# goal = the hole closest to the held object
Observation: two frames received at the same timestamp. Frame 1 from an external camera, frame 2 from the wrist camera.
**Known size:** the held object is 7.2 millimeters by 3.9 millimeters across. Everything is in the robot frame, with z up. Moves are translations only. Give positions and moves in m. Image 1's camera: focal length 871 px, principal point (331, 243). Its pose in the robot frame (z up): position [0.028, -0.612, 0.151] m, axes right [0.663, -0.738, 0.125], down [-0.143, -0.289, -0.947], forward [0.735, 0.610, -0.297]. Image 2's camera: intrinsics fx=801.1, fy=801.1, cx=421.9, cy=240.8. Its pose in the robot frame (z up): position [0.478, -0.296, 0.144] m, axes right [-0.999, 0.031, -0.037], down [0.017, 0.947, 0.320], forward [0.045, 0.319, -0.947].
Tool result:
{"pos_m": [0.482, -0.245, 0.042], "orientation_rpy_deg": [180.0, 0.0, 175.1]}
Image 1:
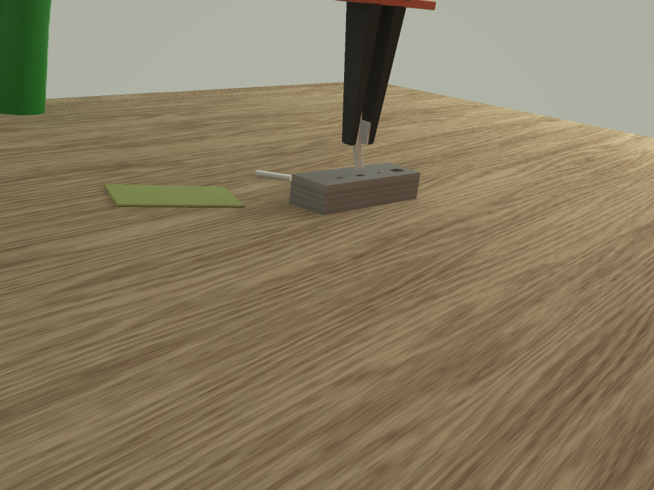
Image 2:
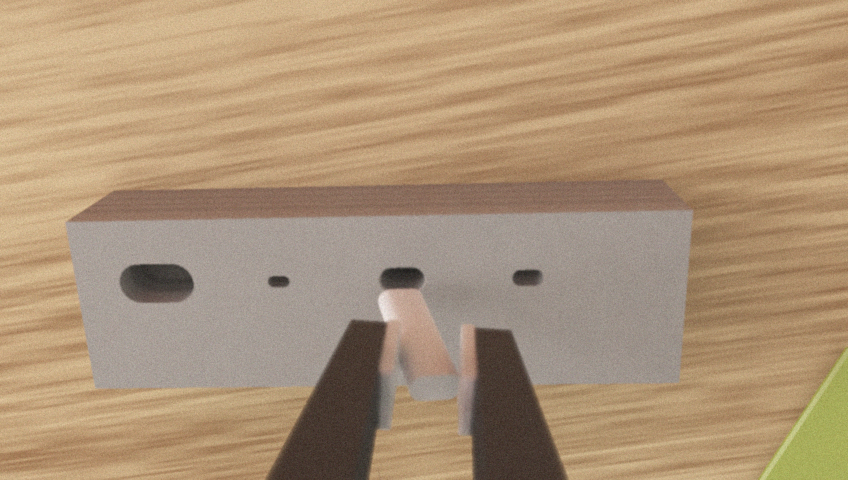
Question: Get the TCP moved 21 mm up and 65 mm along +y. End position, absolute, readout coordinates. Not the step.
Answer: [0.482, -0.180, 0.063]
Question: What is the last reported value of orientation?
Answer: [180.0, 0.0, 175.1]
